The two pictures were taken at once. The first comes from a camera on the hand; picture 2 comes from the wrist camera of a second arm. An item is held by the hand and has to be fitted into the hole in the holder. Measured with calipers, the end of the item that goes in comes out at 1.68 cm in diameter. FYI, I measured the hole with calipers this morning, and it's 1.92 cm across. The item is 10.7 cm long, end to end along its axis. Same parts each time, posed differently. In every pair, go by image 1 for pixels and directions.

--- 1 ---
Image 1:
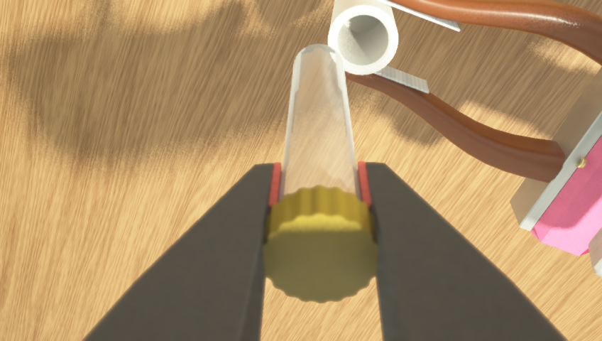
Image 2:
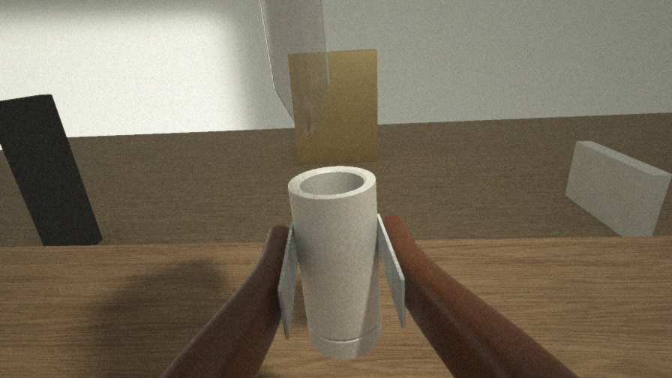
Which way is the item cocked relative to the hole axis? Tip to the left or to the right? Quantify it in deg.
Left, 4.2°
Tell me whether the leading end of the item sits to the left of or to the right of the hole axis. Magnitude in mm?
Left, 16 mm
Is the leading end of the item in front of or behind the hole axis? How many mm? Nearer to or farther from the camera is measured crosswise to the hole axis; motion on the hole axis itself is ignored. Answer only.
Behind, 2 mm
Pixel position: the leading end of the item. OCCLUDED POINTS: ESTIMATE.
(318, 53)
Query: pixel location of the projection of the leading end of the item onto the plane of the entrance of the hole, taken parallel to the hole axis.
(320, 43)

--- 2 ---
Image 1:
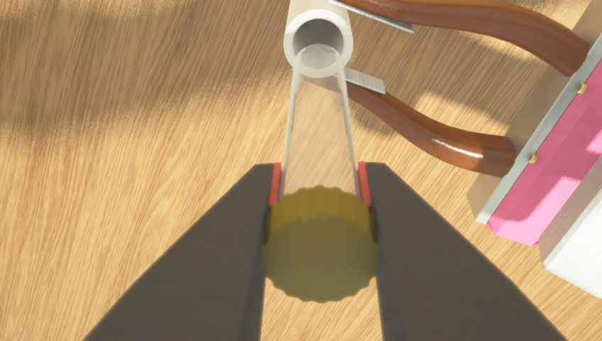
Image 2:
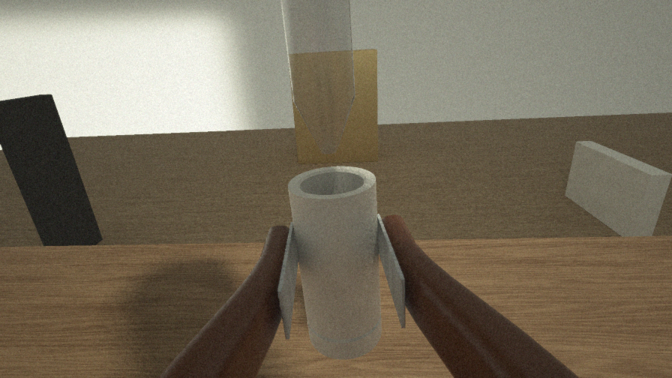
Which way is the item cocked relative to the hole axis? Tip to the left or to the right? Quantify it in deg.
0.0°
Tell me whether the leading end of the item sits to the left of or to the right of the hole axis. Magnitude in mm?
0 mm
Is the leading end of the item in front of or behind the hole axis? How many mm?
0 mm
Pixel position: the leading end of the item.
(318, 53)
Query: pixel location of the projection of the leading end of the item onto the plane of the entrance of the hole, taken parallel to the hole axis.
(318, 44)

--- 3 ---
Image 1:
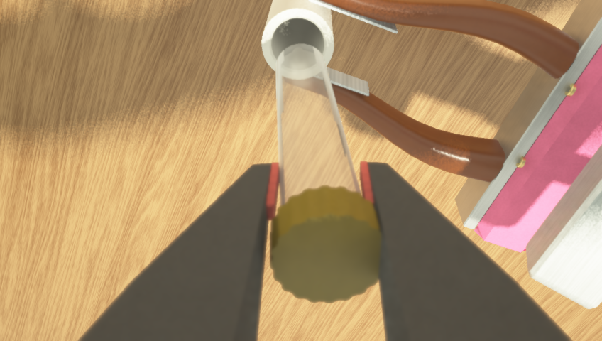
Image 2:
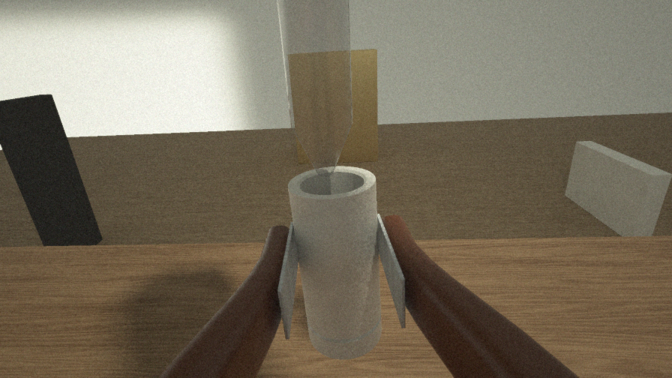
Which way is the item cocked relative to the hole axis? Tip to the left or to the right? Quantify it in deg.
Left, 4.7°
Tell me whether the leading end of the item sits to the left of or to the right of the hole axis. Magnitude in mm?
0 mm
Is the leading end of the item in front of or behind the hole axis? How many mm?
Behind, 2 mm
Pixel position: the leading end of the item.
(298, 53)
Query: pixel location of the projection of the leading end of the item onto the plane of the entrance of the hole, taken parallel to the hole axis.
(298, 50)
